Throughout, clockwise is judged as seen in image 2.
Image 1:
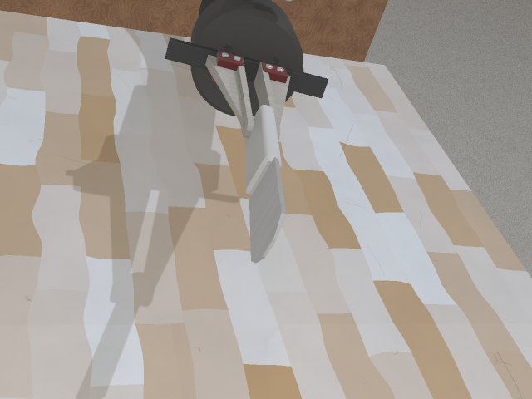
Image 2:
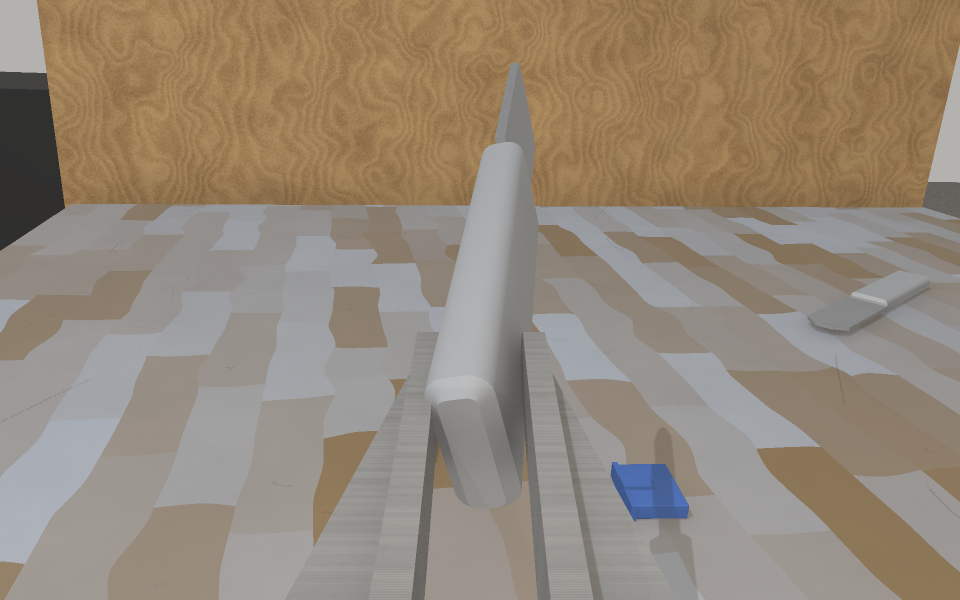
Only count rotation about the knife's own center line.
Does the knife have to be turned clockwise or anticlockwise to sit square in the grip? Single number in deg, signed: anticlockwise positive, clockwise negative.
-13
